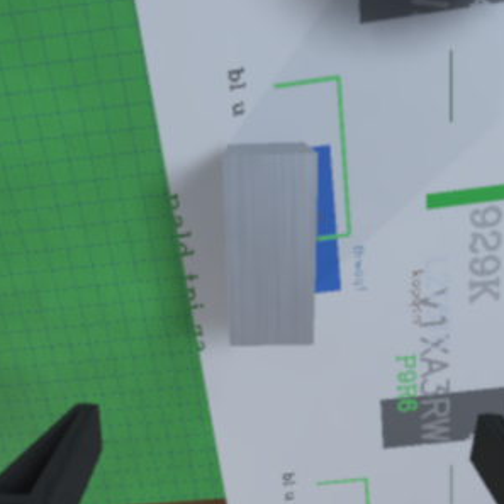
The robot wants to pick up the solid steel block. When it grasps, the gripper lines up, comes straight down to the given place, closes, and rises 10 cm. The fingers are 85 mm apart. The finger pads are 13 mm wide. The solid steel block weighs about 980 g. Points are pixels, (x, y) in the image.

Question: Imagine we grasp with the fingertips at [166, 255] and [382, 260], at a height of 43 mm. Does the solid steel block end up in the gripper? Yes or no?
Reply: Yes
